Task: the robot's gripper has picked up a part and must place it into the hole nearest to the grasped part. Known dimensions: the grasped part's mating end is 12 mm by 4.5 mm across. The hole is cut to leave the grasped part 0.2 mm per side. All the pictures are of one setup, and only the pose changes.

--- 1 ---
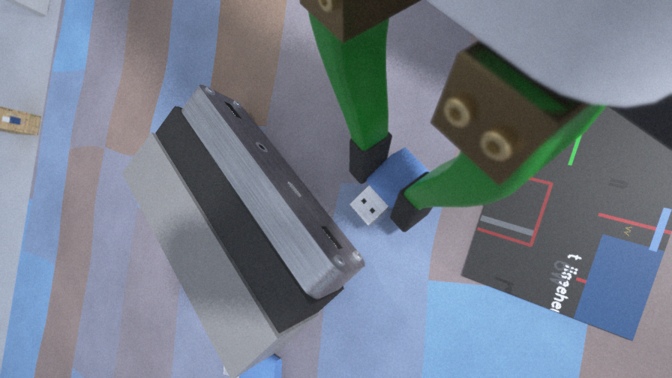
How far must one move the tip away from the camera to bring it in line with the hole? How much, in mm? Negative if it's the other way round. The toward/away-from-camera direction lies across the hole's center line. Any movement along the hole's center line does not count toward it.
-3.5
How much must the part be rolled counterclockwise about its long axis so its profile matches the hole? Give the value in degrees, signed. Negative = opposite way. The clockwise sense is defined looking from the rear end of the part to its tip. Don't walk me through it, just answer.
-4
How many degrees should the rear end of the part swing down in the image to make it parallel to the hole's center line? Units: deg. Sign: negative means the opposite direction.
0
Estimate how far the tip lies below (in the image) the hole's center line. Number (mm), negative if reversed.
1.6
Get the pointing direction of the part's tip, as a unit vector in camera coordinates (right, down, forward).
[-0.69, 0.68, 0.25]

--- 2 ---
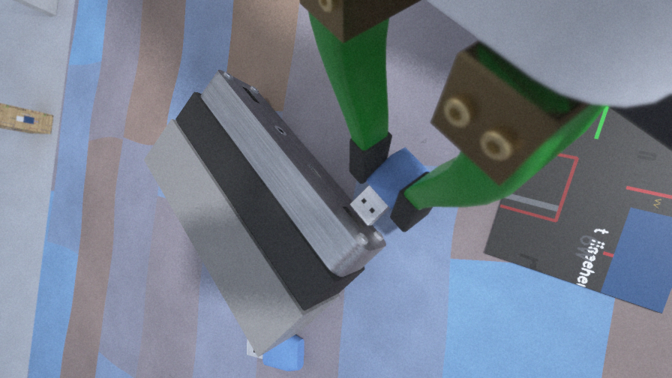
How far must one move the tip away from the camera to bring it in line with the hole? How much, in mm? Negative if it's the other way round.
0.4
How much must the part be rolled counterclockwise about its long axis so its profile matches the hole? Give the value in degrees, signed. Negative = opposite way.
0
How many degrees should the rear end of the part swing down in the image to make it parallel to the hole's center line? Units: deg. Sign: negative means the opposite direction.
-1
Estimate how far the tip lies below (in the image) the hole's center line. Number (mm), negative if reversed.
1.5
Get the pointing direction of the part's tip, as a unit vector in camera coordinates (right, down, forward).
[-0.68, 0.69, 0.24]

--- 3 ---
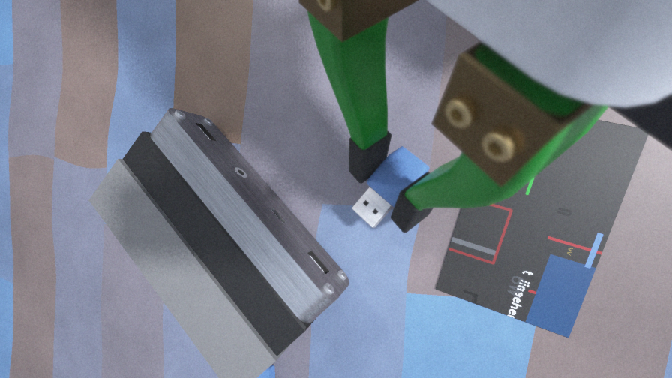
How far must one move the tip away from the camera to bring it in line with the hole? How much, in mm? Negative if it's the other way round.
4.3
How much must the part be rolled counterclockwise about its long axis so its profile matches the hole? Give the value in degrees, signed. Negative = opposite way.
8
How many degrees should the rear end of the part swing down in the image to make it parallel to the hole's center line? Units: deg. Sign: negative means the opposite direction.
5
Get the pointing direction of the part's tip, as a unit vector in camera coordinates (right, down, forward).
[-0.63, 0.76, 0.14]

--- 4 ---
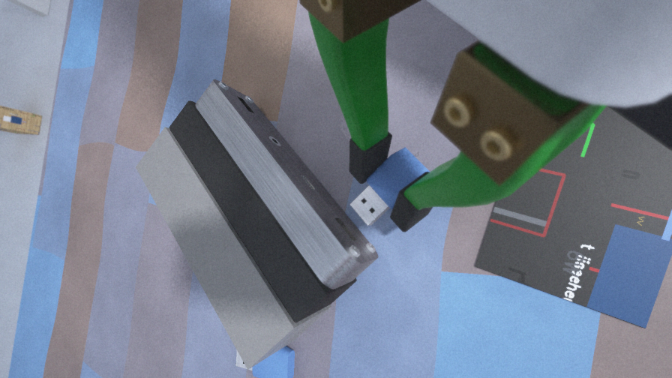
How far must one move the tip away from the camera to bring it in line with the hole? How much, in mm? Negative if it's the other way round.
0.0
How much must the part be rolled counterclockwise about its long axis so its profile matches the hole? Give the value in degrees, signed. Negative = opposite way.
0
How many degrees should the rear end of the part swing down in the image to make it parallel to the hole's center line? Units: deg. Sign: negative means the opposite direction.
0
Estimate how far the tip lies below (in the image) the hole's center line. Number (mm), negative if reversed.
0.0
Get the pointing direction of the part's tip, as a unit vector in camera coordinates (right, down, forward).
[-0.68, 0.69, 0.24]

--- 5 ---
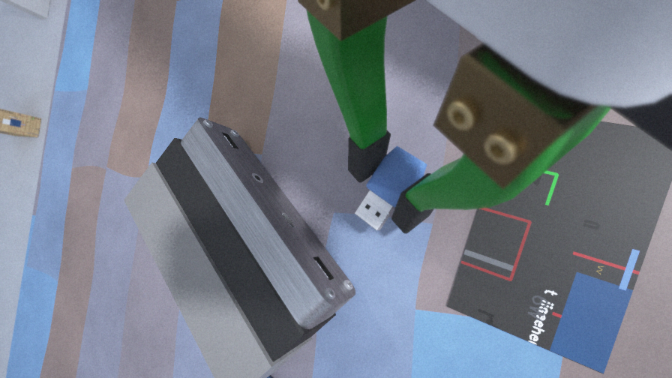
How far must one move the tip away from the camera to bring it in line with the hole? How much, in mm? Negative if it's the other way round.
1.5
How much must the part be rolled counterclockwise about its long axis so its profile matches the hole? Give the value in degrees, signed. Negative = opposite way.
0
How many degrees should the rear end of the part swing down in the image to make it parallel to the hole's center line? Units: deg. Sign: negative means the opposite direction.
12
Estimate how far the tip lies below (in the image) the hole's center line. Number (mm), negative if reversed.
-1.5
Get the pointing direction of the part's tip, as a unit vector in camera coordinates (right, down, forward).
[-0.53, 0.83, 0.17]

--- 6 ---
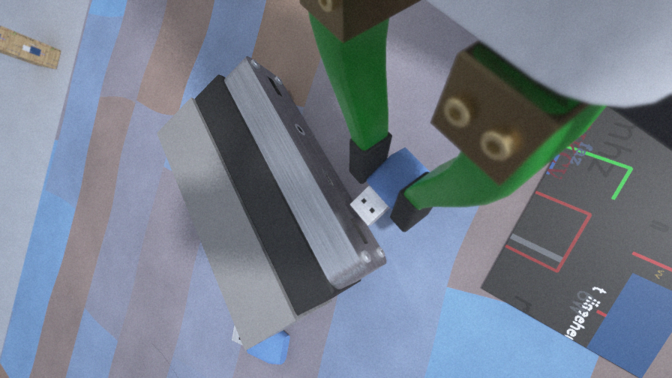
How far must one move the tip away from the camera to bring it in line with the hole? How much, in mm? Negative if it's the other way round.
1.2
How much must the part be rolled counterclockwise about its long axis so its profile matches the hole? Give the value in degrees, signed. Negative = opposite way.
0
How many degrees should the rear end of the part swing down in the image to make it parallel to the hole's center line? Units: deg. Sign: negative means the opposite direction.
9
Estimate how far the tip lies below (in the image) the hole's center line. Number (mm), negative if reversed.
-5.3
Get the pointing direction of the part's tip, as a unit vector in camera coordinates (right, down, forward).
[-0.68, 0.69, 0.24]

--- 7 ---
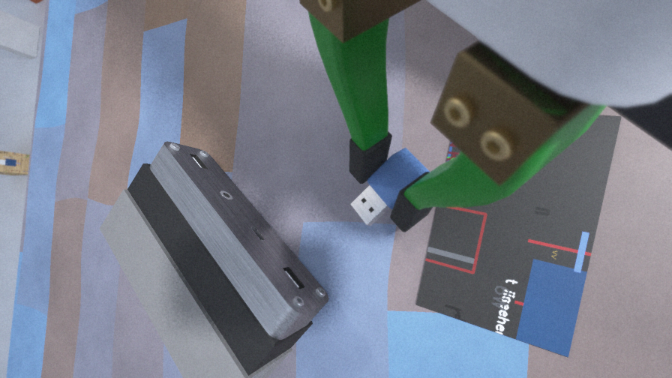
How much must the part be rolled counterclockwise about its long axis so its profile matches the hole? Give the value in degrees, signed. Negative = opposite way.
8
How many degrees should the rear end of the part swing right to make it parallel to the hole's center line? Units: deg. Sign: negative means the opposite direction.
-5
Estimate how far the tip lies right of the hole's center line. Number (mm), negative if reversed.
4.4
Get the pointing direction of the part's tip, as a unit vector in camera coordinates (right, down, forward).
[-0.68, 0.69, 0.24]
